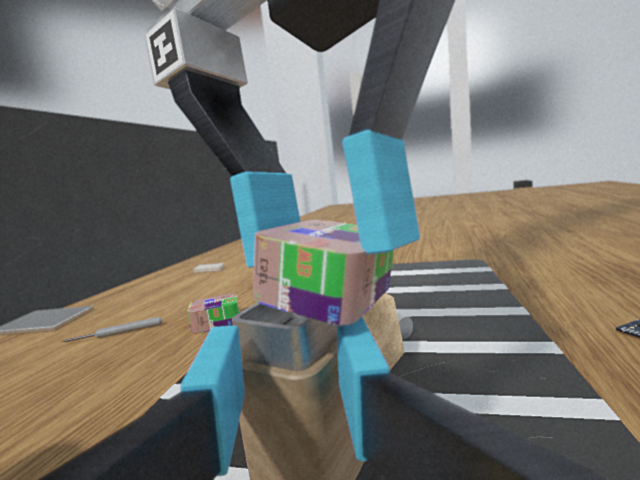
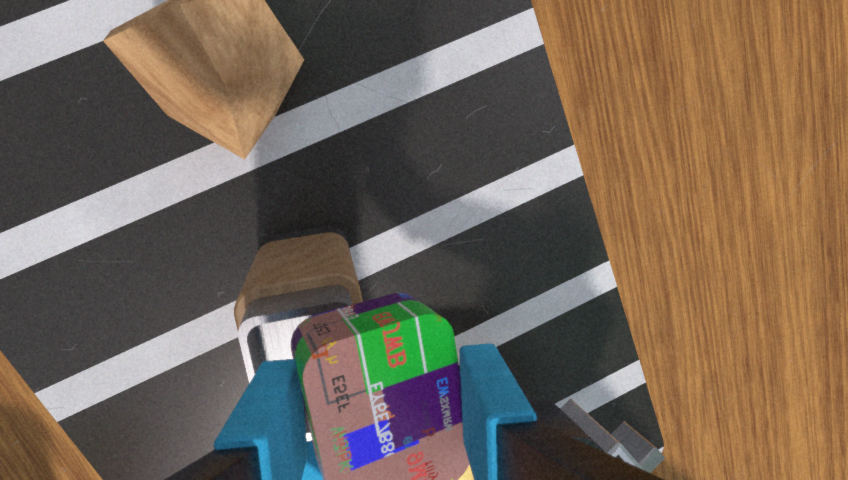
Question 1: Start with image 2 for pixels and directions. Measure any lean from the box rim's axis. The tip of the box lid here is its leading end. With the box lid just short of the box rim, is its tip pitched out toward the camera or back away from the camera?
Back away from the camera
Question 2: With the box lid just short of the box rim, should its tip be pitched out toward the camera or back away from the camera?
Out toward the camera
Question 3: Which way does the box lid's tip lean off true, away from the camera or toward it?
Away
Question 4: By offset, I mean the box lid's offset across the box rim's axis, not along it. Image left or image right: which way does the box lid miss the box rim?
Image right
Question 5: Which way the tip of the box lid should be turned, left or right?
It should be turned to the right.
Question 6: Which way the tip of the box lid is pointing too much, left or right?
It points too much to the left.
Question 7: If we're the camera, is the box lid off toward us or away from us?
away from us
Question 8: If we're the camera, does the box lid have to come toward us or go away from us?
toward us
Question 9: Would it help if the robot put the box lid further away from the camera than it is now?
No
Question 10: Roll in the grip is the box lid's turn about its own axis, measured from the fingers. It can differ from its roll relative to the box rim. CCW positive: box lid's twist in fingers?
+7°
